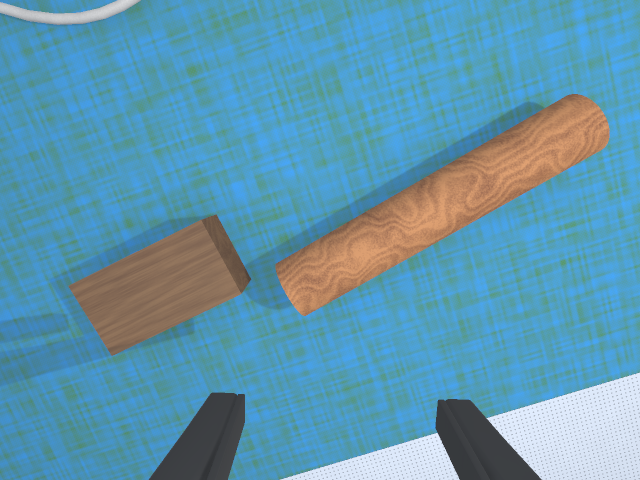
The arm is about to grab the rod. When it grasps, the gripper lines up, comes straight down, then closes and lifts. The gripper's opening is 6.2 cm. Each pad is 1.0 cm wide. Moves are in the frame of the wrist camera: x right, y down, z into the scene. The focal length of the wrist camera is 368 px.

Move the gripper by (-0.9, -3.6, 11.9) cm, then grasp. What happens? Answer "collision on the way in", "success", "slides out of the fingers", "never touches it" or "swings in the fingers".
collision on the way in

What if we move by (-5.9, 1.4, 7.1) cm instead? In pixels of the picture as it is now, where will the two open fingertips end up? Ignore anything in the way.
(159, 371) and (279, 374)

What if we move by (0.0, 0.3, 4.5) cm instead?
(265, 369) and (404, 373)

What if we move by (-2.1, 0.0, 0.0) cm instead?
(181, 408) and (373, 413)
